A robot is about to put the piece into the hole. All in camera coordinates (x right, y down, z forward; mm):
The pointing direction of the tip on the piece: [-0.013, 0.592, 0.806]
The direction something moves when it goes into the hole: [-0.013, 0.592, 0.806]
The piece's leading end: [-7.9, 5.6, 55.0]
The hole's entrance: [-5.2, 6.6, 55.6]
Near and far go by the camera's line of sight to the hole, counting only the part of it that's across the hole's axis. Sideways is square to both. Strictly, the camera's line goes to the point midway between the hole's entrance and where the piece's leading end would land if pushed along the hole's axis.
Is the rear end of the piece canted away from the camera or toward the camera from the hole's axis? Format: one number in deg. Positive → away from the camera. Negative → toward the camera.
0
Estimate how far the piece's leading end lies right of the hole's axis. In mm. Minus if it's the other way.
-2.6
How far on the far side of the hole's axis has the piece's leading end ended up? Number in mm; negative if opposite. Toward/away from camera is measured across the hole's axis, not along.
1.1
